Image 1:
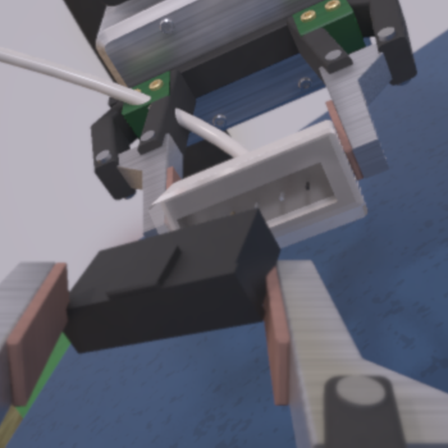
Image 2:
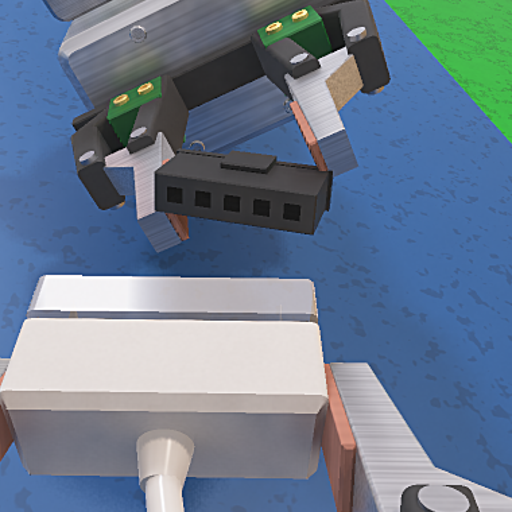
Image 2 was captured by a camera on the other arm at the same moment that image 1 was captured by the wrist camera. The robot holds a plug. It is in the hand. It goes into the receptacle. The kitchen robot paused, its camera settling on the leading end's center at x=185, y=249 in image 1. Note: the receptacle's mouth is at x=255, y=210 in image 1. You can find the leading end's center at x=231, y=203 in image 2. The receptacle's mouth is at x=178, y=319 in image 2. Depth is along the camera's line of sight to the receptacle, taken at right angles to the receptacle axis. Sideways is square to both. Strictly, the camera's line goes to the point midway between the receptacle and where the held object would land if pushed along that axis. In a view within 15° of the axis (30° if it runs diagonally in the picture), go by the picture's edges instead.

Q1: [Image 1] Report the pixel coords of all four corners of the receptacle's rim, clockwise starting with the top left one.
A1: x=176, y=219, x=320, y=161, x=337, y=201, x=193, y=257
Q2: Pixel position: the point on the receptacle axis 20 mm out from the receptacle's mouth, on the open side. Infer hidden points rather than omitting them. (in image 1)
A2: x=244, y=239
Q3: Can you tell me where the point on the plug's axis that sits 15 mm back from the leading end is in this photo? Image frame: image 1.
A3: x=152, y=310
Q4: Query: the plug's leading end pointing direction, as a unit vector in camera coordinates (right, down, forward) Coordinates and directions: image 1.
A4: [0.29, -0.47, 0.84]
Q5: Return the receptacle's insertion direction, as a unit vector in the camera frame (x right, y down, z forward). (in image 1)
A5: [0.14, -0.15, 0.98]
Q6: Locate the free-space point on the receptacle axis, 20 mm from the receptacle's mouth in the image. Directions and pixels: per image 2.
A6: x=186, y=243
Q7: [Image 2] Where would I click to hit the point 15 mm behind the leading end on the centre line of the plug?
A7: x=251, y=179
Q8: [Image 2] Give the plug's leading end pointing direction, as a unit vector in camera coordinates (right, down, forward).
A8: [-0.28, 0.39, -0.87]
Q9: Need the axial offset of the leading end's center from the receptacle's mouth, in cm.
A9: 2.76 cm
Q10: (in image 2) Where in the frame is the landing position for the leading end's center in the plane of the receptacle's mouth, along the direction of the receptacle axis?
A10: x=229, y=303
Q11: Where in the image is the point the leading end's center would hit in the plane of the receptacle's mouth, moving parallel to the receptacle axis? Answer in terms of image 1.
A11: x=211, y=208
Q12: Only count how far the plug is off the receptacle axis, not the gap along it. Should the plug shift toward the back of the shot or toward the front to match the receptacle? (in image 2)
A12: Toward the back
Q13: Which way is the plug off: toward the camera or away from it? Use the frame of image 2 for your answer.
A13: Toward the camera, 4.6 mm.
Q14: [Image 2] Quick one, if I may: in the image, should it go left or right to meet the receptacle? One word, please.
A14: left
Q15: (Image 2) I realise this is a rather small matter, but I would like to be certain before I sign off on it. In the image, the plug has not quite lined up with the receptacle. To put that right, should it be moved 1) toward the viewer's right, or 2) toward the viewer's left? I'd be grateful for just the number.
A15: 2
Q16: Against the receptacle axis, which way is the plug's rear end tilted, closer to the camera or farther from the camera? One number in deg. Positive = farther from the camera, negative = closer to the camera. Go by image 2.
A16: 14
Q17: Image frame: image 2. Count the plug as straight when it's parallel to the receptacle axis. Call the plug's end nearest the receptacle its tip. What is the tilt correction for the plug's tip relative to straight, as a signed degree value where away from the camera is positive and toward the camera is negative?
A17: +14°
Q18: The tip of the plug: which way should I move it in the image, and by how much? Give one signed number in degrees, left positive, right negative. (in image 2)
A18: -17°
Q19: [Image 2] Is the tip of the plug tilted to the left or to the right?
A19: The tip is tilted to the left.
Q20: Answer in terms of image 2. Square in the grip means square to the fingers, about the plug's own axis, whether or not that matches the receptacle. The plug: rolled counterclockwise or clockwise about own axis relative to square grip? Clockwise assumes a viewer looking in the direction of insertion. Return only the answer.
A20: counterclockwise
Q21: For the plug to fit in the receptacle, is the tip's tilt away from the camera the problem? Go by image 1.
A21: No
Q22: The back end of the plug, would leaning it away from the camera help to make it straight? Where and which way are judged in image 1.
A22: No
